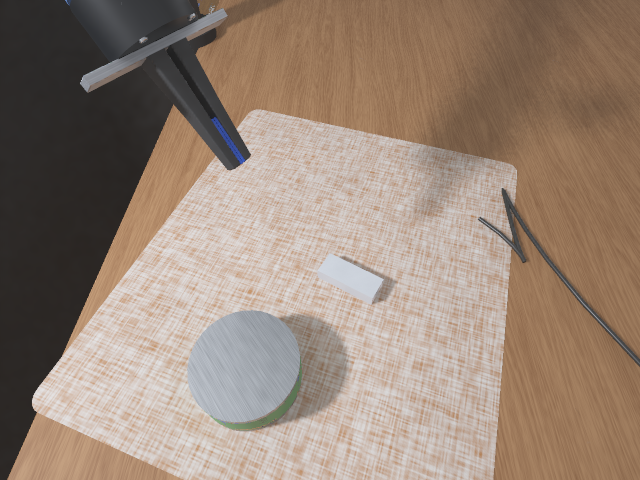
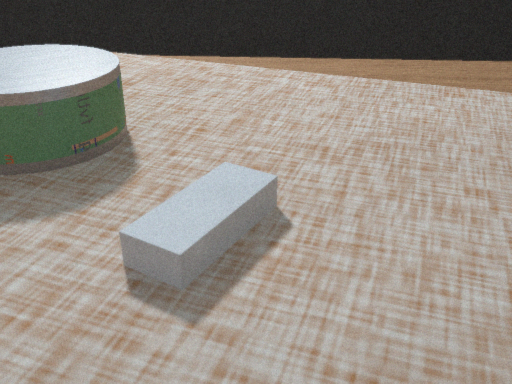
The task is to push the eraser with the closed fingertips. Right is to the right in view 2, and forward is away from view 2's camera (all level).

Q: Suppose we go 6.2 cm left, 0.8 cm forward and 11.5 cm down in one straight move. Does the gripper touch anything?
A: Yes.
